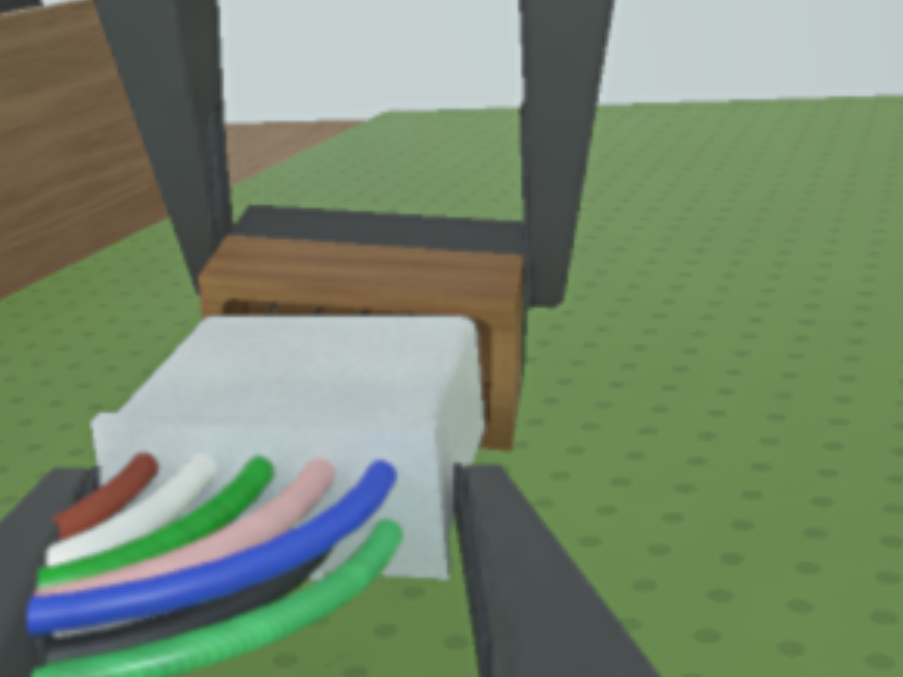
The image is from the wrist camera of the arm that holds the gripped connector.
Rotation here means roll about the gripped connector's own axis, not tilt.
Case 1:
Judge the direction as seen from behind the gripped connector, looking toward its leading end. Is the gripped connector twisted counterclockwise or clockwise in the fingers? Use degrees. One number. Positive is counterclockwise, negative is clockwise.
+5
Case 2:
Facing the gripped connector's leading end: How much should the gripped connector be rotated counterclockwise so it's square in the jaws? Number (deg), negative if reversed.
+5
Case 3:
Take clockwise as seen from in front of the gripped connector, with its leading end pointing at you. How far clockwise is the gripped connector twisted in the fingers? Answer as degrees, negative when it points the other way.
+5
